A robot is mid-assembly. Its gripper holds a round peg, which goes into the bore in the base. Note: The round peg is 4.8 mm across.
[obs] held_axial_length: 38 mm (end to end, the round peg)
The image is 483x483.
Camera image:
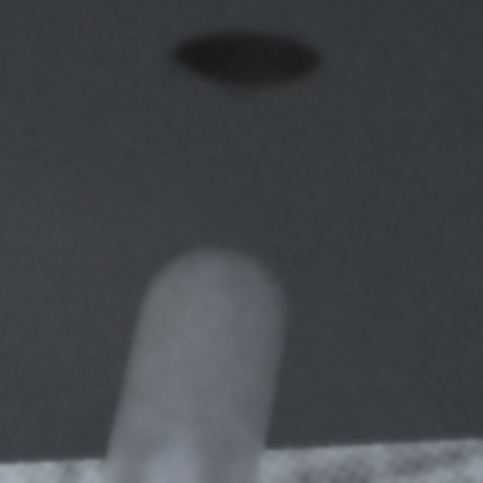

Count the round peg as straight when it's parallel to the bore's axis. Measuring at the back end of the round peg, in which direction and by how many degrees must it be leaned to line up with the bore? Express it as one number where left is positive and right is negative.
-6°
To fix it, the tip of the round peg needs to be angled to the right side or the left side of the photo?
It needs to be angled to the left side.
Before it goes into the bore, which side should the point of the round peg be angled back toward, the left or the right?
It should be angled back toward the left.
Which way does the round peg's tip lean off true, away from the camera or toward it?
Away
